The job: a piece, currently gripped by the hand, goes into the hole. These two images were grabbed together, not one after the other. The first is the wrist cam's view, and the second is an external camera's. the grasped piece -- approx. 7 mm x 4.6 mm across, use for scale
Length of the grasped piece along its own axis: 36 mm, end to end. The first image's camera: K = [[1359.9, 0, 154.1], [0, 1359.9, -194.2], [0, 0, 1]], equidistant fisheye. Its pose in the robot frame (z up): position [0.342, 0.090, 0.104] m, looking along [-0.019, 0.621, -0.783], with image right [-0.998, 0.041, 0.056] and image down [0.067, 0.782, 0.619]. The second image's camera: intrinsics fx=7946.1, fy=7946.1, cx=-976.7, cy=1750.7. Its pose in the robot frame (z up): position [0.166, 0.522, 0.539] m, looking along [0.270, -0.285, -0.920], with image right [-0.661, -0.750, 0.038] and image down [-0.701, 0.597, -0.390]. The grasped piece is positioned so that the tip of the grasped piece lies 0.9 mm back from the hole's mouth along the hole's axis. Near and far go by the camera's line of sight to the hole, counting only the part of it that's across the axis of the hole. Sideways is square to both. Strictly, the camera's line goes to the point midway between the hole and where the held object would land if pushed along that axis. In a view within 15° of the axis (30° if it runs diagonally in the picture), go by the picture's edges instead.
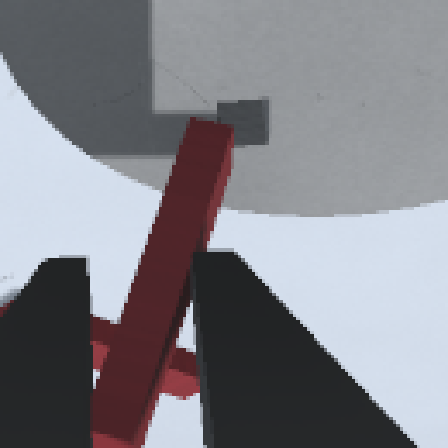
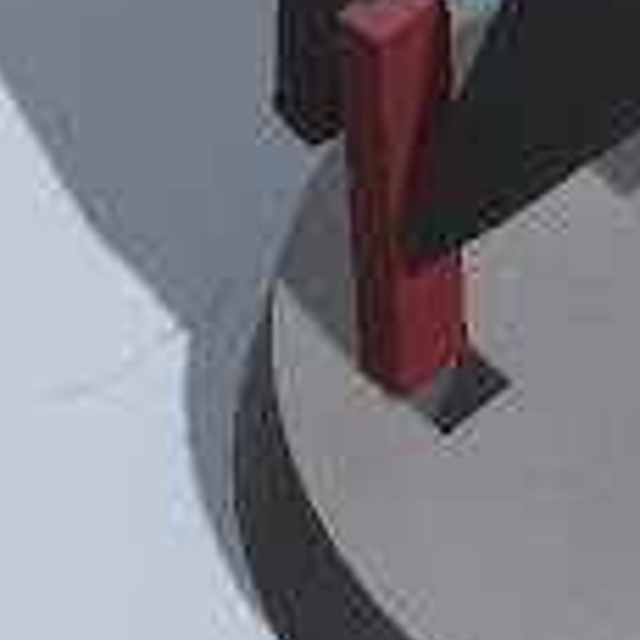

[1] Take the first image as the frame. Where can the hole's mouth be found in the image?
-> (243, 124)
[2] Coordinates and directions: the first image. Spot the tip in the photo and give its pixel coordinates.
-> (211, 142)
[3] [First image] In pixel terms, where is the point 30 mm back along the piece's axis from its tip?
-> (127, 394)
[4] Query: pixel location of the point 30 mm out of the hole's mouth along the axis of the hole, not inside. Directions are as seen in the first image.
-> (276, 383)
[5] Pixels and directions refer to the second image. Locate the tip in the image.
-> (413, 362)
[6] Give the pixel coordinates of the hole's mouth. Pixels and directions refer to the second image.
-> (454, 387)
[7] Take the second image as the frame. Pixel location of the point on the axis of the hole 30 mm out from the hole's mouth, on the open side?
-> (537, 165)
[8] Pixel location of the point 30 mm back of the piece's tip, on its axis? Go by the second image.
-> (395, 66)
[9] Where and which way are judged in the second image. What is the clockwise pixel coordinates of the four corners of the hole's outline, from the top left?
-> (396, 392), (465, 338), (512, 382), (444, 436)
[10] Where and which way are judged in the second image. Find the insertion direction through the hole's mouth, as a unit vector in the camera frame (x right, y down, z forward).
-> [-0.04, 0.39, 0.92]
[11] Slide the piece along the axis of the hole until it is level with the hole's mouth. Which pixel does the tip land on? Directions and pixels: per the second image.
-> (411, 368)
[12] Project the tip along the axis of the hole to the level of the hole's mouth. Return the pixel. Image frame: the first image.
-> (210, 135)
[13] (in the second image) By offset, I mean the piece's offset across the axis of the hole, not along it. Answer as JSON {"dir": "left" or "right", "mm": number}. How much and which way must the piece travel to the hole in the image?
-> {"dir": "right", "mm": 3.6}
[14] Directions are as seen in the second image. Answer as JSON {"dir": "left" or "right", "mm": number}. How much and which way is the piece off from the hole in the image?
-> {"dir": "left", "mm": 3.6}
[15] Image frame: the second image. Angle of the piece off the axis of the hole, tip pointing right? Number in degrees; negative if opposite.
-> 17
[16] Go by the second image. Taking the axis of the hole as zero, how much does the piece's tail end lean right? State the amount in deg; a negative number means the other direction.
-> -17
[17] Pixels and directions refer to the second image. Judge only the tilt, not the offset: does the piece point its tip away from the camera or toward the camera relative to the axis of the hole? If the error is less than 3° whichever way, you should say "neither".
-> toward
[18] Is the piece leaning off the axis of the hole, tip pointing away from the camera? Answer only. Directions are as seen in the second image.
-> no
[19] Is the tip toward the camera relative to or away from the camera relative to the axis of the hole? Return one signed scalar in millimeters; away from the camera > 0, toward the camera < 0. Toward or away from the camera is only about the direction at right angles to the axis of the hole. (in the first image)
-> 1.1
